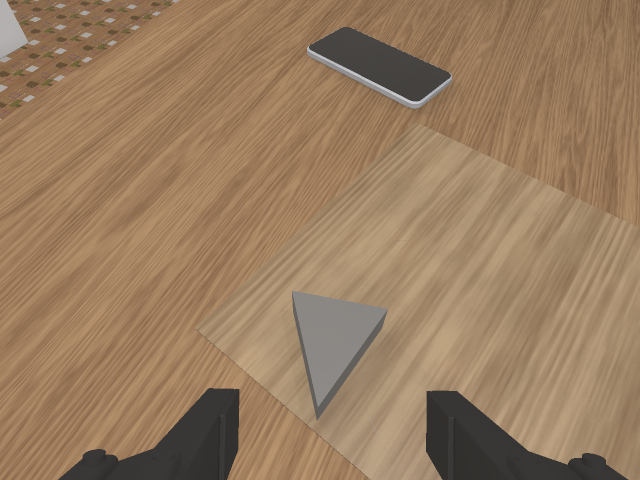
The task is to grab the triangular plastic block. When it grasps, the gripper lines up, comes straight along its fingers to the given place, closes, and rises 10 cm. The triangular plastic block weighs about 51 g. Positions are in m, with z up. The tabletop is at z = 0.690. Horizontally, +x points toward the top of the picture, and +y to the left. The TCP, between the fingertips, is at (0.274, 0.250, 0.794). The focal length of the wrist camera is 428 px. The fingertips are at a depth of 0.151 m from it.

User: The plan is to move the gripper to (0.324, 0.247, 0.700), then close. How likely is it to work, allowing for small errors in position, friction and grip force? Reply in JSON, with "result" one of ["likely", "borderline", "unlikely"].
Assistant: {"result": "borderline"}

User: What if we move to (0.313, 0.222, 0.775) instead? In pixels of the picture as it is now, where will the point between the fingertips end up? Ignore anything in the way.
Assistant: (390, 338)

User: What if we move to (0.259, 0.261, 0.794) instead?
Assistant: (299, 465)

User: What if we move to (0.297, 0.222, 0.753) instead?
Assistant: (386, 392)
